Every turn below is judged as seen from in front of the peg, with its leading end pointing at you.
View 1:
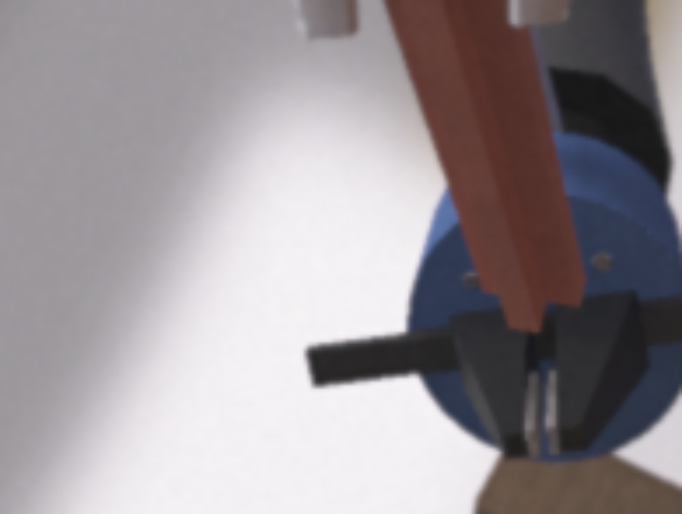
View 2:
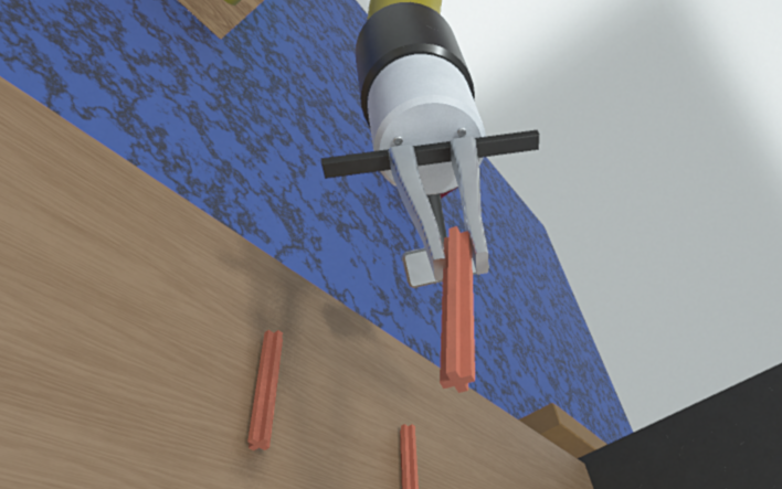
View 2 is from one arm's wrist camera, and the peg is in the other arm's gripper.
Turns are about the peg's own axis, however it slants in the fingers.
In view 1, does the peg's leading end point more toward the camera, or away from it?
away

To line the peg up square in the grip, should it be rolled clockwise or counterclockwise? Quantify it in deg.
18° clockwise

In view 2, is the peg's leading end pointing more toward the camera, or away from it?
toward

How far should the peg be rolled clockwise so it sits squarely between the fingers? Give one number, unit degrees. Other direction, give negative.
18
